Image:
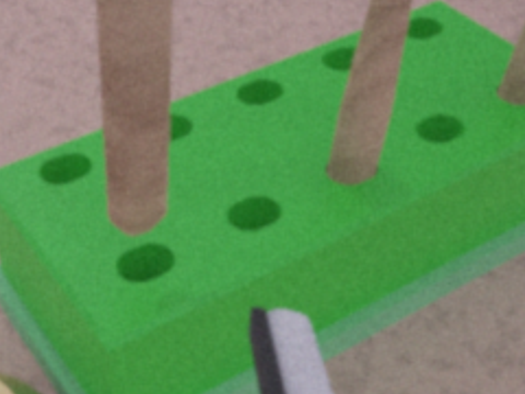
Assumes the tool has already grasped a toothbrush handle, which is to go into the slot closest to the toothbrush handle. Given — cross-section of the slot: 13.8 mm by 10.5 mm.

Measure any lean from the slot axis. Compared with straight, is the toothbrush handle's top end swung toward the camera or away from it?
The top end is swung toward the camera.
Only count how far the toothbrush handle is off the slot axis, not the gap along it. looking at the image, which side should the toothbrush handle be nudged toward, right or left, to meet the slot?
right
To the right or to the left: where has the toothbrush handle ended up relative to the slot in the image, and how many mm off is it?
To the left, 1.4 mm
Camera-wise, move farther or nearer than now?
Nearer
